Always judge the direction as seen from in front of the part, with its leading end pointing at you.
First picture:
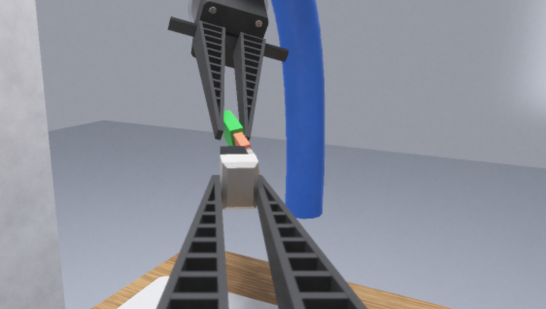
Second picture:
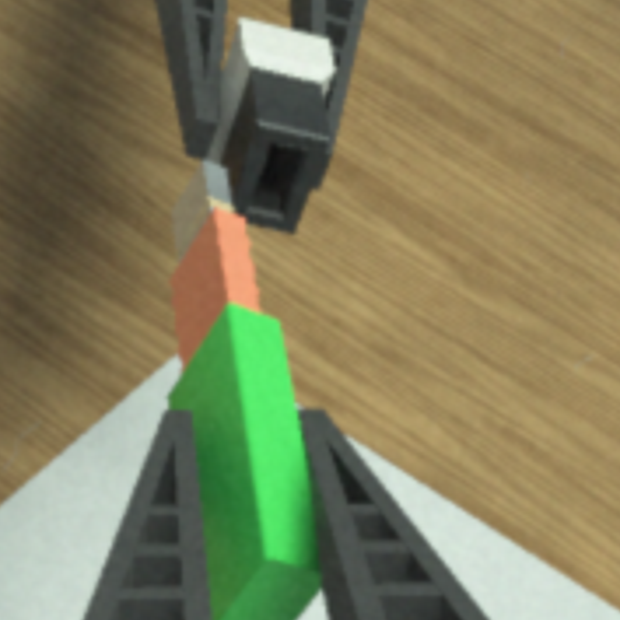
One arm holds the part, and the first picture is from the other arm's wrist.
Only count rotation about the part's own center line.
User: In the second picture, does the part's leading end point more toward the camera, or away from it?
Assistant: away

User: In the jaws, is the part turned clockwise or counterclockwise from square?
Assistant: counterclockwise

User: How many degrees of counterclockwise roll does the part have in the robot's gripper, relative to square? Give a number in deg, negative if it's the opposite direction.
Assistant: +27
